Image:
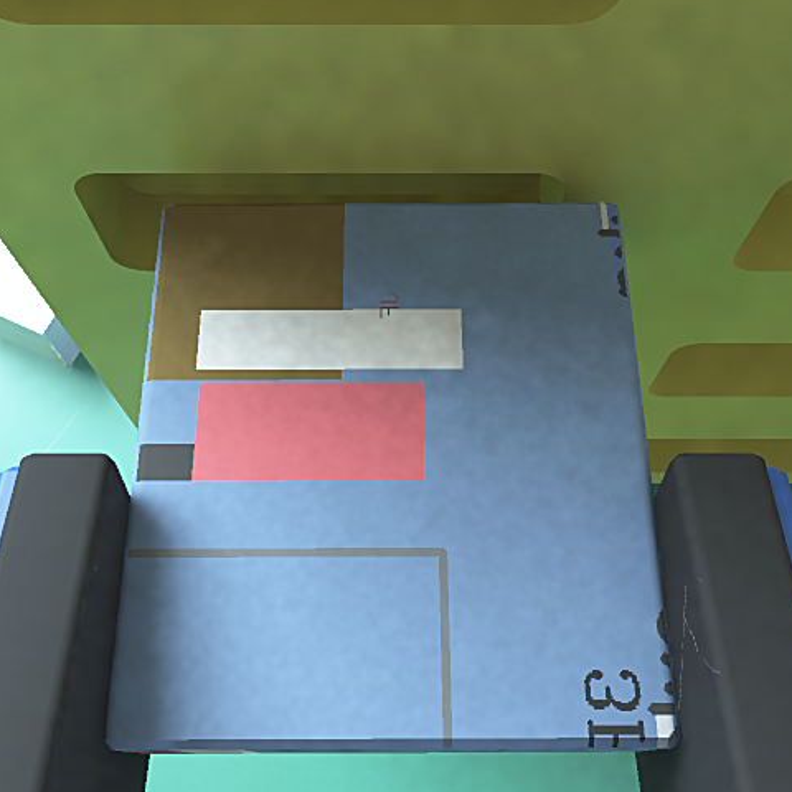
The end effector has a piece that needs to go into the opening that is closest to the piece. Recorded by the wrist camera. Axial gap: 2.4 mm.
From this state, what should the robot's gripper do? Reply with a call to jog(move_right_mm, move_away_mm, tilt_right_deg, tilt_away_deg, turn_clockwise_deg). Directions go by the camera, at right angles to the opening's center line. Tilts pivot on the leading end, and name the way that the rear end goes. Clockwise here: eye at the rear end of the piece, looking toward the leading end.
jog(-6.2, 2.1, 0, 0, 0)
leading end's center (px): [391, 239]
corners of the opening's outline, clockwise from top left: [64, 173], [570, 173], [541, 271], [117, 271]
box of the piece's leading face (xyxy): [168, 202, 613, 272]
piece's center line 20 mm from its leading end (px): [392, 453]
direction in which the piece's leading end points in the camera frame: [0.00, -0.90, 0.43]
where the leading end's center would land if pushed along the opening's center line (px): [391, 216]
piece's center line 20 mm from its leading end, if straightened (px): [391, 453]
